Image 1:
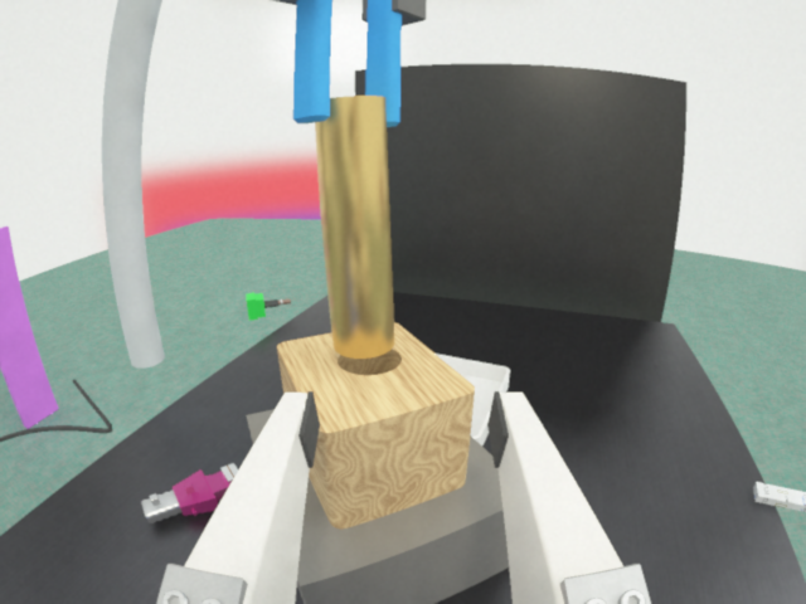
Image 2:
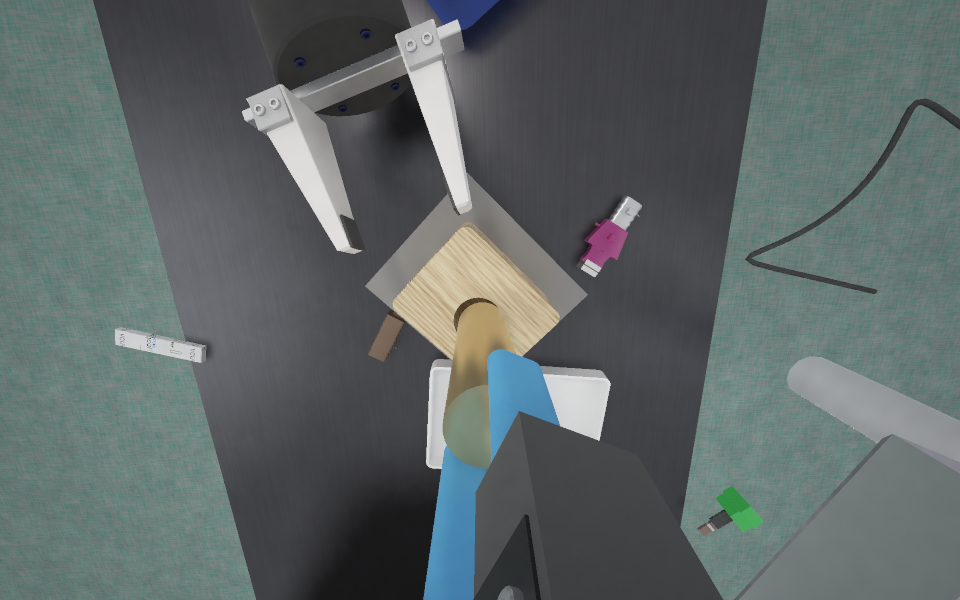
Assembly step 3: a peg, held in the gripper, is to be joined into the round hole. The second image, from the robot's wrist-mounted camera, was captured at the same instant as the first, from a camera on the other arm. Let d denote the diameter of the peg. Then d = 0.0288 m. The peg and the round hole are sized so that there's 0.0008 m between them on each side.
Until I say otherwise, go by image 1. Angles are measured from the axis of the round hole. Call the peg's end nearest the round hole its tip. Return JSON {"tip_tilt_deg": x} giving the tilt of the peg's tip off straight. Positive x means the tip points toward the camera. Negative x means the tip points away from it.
{"tip_tilt_deg": -2.2}
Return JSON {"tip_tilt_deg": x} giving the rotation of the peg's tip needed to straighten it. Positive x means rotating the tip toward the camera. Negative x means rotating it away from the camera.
{"tip_tilt_deg": 2.2}
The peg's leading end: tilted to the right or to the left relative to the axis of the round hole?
right
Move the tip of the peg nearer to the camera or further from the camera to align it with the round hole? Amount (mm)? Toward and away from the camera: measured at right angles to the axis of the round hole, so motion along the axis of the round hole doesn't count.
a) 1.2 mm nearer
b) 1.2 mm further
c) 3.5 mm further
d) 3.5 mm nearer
a
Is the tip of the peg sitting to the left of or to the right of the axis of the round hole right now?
left
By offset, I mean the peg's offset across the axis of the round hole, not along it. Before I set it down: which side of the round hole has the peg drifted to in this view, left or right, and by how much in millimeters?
Left, 2.3 millimeters
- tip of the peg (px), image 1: (364, 343)
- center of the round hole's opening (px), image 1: (369, 359)
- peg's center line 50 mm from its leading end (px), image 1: (356, 238)
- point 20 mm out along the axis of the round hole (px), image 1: (368, 320)
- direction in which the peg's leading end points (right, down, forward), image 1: [0.03, 0.92, 0.39]
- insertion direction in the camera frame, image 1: [0.00, 0.93, 0.36]
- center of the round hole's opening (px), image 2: (478, 321)
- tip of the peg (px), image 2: (482, 325)
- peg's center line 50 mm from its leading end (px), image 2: (484, 356)
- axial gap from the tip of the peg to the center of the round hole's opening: 8.0 mm
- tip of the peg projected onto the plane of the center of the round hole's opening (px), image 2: (482, 321)
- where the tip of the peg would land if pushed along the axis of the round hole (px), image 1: (364, 358)
